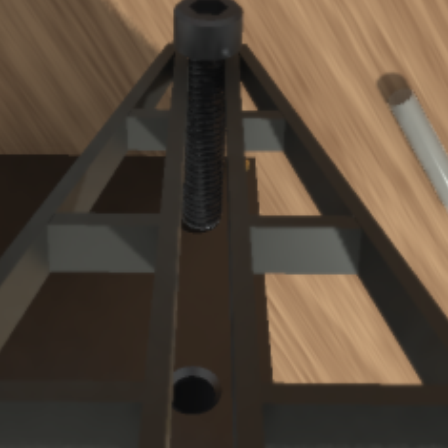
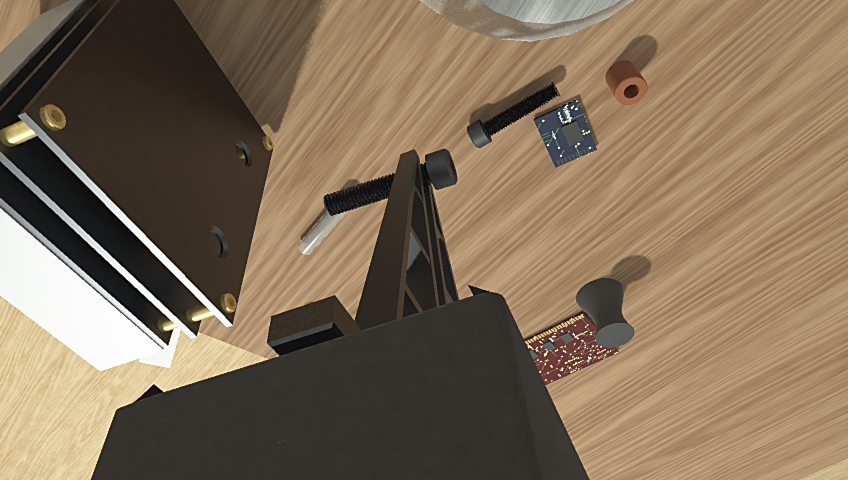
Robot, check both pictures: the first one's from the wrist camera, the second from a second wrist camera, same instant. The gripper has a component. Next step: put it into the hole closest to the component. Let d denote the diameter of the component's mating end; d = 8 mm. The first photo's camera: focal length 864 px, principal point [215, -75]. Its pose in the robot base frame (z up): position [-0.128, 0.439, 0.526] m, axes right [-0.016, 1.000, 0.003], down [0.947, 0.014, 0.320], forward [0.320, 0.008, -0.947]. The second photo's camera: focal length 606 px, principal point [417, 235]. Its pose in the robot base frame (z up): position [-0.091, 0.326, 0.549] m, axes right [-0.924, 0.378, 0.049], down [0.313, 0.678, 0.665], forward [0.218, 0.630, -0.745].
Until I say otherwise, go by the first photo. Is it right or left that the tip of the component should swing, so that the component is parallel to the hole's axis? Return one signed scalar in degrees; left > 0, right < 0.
-1

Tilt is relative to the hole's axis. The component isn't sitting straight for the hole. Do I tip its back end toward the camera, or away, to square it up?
Away

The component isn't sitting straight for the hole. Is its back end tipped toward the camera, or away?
Toward
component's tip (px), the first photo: [201, 216]
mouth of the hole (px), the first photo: [192, 389]
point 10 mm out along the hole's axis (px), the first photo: [192, 352]
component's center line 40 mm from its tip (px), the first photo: [207, 33]
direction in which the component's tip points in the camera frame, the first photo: [-0.03, 0.94, 0.35]
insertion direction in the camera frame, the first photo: [-0.02, 0.95, 0.32]
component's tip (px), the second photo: [328, 205]
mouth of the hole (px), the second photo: [218, 241]
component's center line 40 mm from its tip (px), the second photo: [436, 170]
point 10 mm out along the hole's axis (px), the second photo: [241, 233]
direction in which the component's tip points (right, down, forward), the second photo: [-0.93, 0.28, 0.23]
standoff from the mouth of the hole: 43.7 mm
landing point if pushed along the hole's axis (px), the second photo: [220, 244]
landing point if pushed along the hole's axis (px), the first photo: [199, 390]

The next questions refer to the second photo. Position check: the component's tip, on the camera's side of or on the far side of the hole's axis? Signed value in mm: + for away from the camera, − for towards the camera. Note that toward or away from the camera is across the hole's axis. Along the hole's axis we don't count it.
0.7
